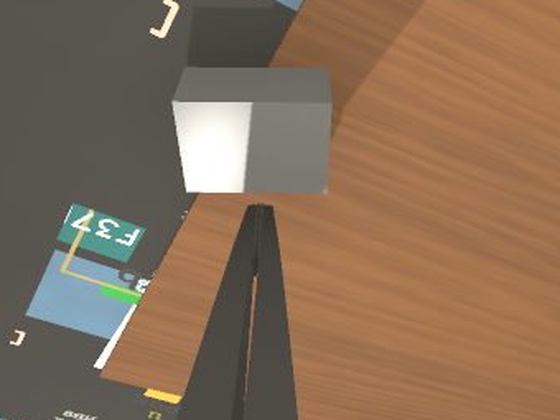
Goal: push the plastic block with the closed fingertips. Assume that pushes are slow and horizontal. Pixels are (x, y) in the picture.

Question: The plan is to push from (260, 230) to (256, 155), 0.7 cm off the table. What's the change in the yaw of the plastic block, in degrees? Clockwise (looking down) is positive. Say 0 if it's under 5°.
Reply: 0

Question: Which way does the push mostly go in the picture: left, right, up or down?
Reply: up
